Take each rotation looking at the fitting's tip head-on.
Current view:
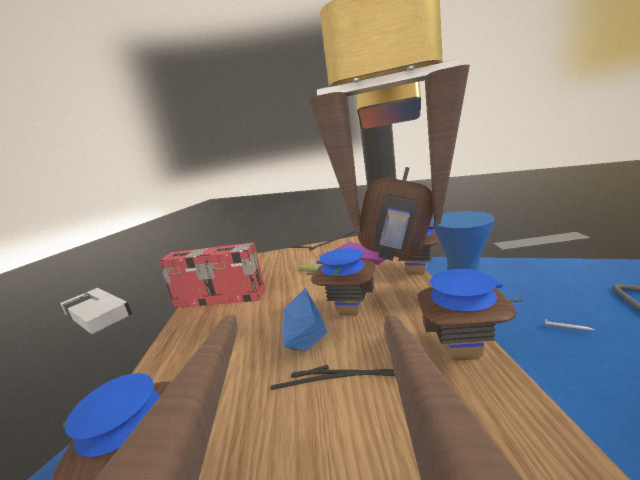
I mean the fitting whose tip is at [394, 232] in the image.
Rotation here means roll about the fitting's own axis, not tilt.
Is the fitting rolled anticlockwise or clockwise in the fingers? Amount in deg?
Clockwise, 18.3 degrees
